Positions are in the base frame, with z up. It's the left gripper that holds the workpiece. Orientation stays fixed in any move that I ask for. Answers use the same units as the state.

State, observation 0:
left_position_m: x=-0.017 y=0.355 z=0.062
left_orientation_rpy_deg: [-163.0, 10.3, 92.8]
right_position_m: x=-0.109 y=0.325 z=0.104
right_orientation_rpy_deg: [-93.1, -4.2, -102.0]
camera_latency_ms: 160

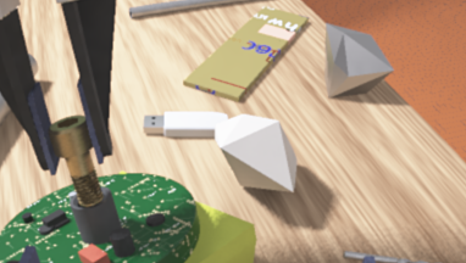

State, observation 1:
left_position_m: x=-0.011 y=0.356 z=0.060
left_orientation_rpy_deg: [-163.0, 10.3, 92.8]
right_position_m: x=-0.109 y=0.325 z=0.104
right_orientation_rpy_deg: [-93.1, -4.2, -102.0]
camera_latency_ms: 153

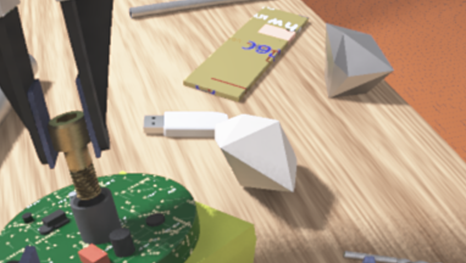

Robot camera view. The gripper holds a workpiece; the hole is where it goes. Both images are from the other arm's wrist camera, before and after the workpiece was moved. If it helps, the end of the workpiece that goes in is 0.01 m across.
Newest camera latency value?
153 ms

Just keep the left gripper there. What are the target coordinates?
x=-0.011 y=0.356 z=0.060
